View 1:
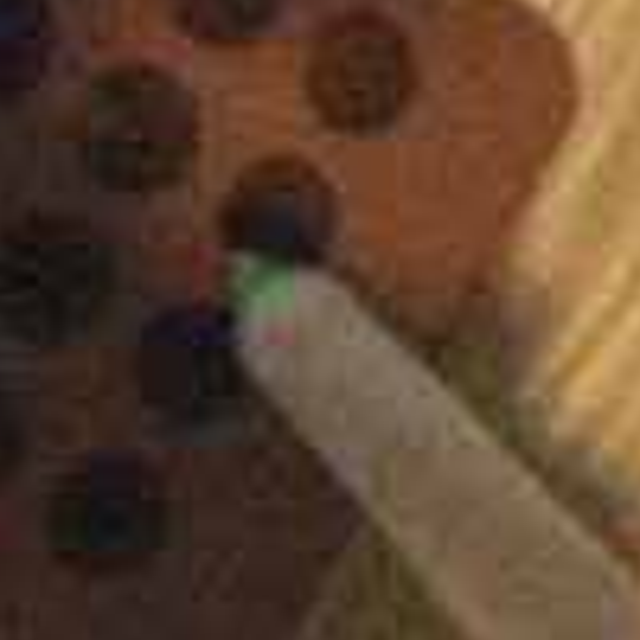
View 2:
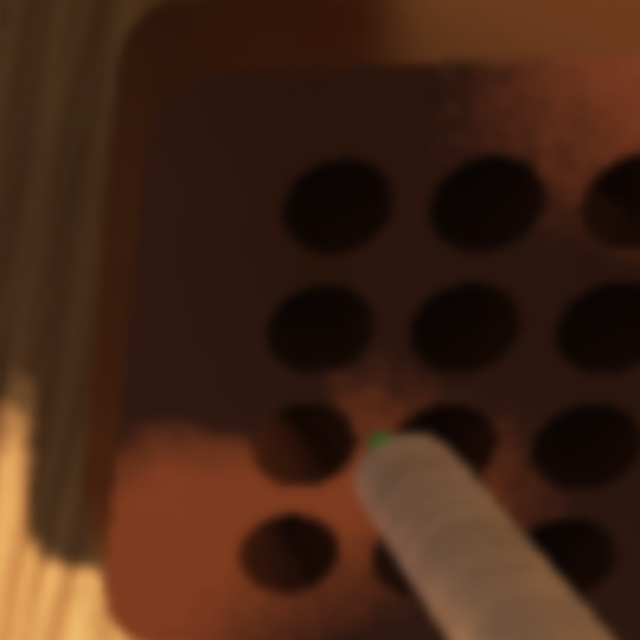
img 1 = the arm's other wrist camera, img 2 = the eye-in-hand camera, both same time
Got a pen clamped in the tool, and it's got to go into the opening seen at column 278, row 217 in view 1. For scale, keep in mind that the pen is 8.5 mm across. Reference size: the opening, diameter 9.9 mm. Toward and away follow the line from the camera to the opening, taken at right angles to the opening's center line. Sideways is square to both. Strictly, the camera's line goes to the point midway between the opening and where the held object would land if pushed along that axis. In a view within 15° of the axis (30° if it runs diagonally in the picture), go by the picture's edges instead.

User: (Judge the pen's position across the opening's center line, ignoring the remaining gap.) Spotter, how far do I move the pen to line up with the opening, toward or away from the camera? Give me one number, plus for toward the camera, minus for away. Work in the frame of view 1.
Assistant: -5.9 mm
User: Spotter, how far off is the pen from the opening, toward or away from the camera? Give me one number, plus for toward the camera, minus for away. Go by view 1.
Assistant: +5.9 mm
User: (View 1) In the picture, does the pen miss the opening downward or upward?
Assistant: It misses downward in the picture.
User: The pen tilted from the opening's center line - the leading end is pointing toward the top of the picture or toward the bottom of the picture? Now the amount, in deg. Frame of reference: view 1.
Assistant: Up, 14°
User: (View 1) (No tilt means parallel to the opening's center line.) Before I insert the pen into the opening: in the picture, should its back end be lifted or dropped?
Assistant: Lifted
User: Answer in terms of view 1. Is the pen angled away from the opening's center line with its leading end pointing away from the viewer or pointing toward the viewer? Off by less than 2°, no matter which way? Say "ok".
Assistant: ok
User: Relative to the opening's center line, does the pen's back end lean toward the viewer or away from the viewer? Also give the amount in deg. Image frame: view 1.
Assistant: Toward, 1°
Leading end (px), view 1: [234, 258]
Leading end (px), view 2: [375, 435]
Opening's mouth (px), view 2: [304, 445]
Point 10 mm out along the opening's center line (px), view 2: [323, 492]
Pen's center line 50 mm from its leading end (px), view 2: [495, 598]
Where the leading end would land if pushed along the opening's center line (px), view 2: [357, 398]
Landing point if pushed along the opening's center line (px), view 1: [197, 249]
